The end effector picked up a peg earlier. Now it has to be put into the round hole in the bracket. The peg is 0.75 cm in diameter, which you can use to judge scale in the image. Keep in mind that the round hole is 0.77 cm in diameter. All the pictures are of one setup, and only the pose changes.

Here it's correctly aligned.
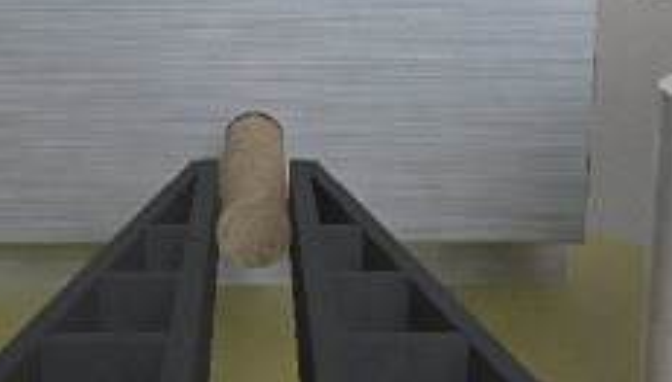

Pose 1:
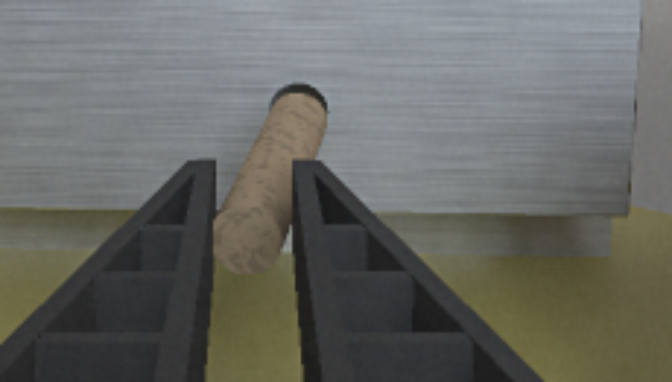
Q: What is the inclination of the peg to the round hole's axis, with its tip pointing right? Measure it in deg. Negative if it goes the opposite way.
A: +8
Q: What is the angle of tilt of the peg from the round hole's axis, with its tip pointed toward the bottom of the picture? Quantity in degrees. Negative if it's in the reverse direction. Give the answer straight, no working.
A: -5

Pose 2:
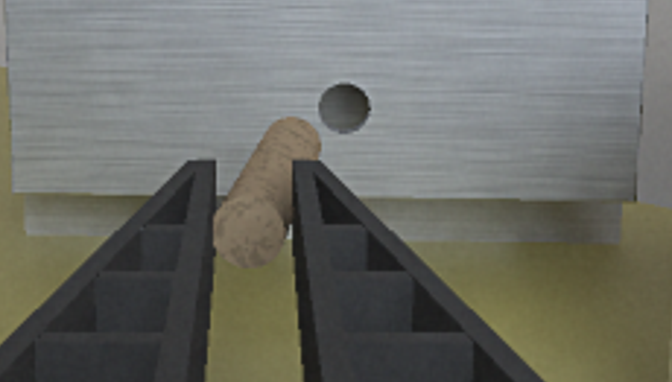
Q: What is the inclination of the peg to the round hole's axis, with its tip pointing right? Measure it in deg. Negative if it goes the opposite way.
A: +6
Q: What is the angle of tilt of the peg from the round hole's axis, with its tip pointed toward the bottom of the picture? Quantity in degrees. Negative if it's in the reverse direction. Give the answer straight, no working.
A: 0

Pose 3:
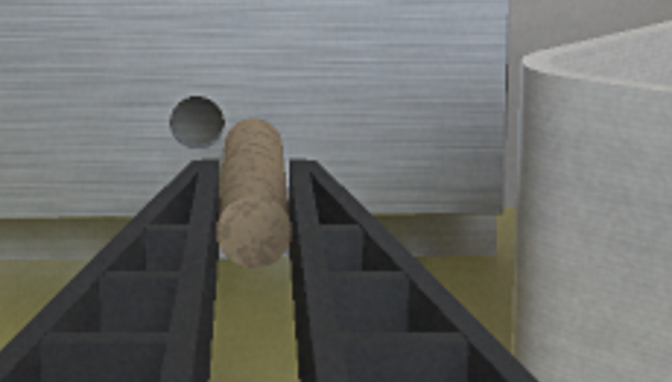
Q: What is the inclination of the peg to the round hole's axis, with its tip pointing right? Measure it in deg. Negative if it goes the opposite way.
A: 0
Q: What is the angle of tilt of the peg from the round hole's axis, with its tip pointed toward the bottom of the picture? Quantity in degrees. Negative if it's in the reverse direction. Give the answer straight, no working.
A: +1

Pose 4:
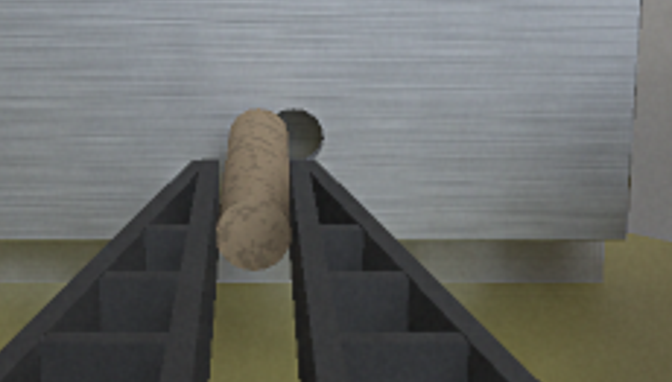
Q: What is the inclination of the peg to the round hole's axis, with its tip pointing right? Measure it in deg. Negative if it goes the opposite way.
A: +1
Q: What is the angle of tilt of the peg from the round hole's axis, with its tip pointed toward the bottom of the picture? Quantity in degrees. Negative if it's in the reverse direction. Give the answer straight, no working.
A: -2

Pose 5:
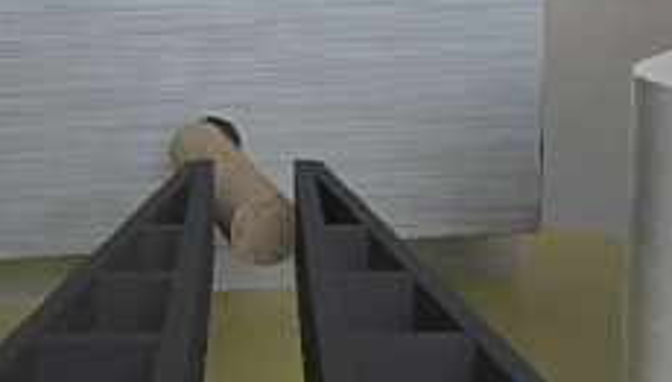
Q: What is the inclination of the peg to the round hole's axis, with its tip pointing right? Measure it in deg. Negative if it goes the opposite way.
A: -8
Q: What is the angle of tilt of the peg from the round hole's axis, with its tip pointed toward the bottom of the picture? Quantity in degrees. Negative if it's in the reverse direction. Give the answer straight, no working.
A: +1

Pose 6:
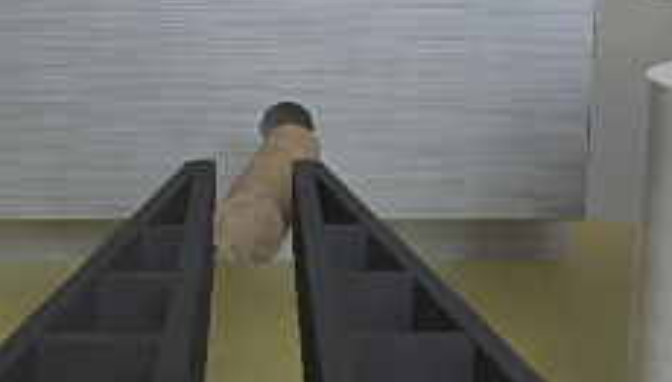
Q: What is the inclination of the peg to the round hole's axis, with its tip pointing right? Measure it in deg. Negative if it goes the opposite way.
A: +8
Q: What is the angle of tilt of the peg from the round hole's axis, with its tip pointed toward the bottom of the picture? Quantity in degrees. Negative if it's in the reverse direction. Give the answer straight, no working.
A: +2

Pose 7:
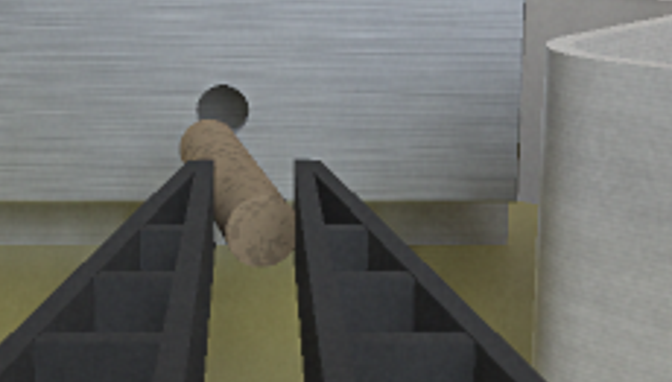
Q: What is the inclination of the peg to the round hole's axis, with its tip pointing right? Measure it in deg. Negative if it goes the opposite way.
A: -10
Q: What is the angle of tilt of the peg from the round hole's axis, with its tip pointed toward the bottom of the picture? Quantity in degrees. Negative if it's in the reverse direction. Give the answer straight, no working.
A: 0
